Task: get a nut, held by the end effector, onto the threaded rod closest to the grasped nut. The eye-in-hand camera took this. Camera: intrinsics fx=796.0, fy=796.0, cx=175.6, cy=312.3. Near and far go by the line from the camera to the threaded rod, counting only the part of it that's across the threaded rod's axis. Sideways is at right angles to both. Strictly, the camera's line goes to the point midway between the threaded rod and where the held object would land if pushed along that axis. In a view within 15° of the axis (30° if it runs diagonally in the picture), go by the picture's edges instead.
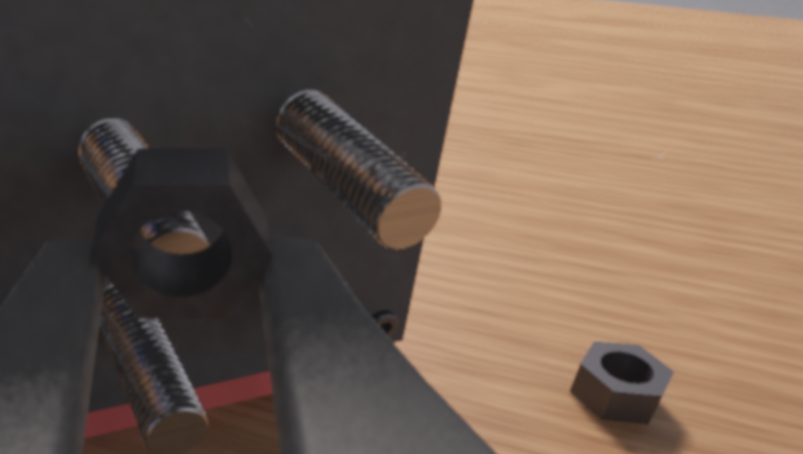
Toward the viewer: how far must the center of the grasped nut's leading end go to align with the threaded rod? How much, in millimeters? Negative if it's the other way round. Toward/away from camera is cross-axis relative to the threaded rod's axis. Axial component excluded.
-7
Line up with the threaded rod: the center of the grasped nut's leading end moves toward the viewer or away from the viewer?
Away
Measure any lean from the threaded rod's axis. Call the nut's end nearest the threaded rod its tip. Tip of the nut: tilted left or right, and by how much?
Right by 16°
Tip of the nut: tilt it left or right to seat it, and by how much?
Left by 16°
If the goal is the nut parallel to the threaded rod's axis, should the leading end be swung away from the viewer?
No
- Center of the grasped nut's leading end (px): [181, 214]
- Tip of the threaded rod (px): [174, 263]
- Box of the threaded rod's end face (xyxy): [136, 229, 211, 296]
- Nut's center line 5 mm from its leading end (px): [181, 244]
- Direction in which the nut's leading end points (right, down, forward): [0.01, -0.60, 0.80]
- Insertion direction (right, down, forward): [-0.30, -0.58, 0.76]
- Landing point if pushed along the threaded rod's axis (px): [170, 197]
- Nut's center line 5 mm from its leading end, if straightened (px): [200, 243]
